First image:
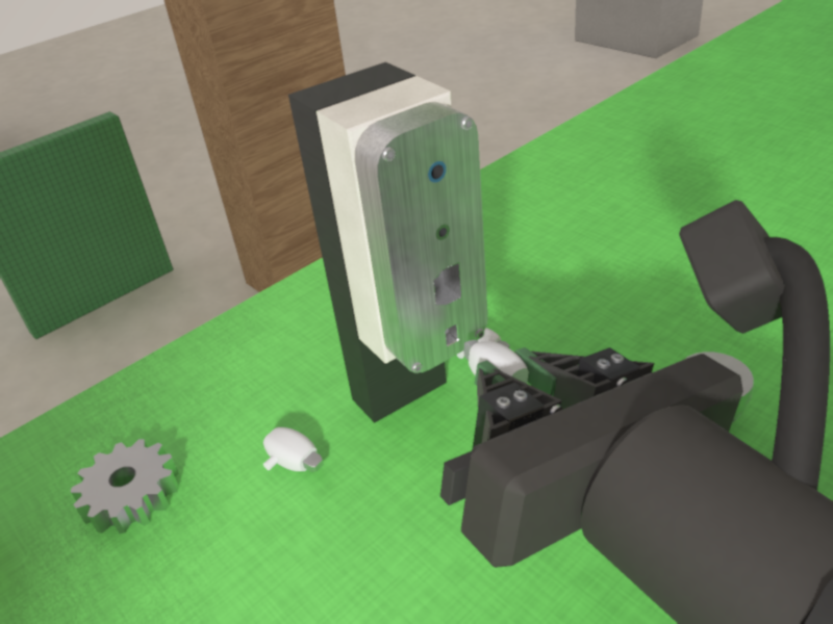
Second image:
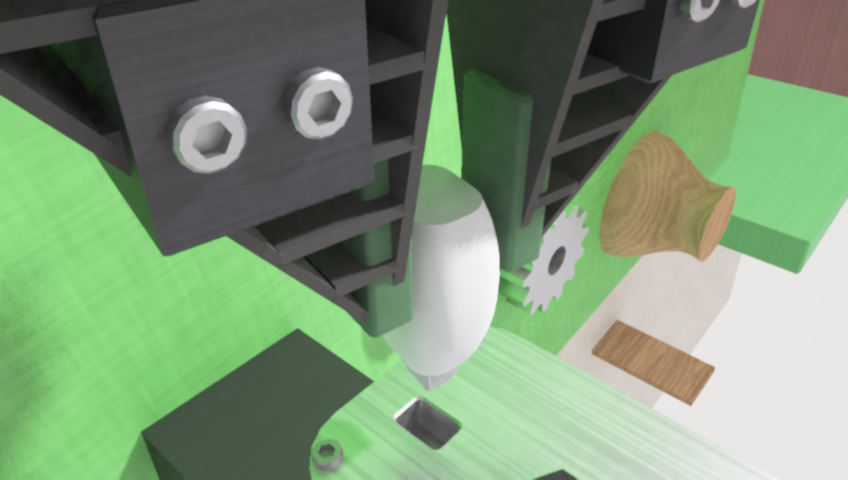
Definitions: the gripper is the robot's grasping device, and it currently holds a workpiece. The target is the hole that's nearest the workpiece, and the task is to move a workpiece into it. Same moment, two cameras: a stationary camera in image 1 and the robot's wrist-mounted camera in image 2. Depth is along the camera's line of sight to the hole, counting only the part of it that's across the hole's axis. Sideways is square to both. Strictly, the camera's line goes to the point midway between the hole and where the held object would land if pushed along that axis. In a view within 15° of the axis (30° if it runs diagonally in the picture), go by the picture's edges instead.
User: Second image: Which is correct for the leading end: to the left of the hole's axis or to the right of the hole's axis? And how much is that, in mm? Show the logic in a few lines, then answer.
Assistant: Leading end at (427, 375), hole at (427, 422)
Gap along the axis ≈ 10.9 mm
Pushed straight in, it lands at (427, 423)
Its miss has a component of 0.2 px to the right
Scale that way ≈ 6.26 px/mm
Offset = 0.2 / 6.26 = 0.0 mm
=> 0.0 mm
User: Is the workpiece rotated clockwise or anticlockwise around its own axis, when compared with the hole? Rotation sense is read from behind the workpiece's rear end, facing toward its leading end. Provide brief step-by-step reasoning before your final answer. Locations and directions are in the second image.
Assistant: Across its leading end, its midline runs from (417, 380) to (436, 369)
Matched to the hole, that would run from (419, 381) to (434, 368)
So it's rolled about 12° clockwise
=> clockwise
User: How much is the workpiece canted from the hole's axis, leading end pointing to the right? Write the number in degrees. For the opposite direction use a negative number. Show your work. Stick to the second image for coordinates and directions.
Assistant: Leading end at (427, 375)
30 mm back along its center line: (430, 214)
If it were straight, that would be at (424, 205)
The difference has a component of 5.5 px to the right
At about 8.11 px/mm, that's 5.5 / 8.11 = 0.7 mm
Its rear end leans asin(0.7 / 30) = 1° that way, so its leading end points to the left
=> -1
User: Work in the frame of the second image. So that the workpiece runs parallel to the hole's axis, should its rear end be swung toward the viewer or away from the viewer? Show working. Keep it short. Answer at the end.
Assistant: If it were straight, the workpiece would be seen about 44° from end-on
It's seen about 40° from end-on
Its rear end leans 44 - 40 = 4° toward the viewer, so its leading end points away from the viewer
=> away
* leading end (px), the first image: (467, 346)
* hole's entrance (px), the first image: (452, 335)
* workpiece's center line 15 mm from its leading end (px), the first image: (489, 362)
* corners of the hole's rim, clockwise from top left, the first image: (445, 330), (457, 324), (458, 340), (447, 346)
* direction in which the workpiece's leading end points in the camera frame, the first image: [-0.58, -0.40, 0.71]
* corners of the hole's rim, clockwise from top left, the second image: (393, 418), (419, 396), (462, 425), (436, 450)
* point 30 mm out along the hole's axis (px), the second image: (425, 273)
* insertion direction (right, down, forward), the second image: [0.02, 0.82, 0.57]
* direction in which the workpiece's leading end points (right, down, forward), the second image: [0.00, 0.78, 0.62]
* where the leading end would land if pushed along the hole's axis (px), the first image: (452, 334)
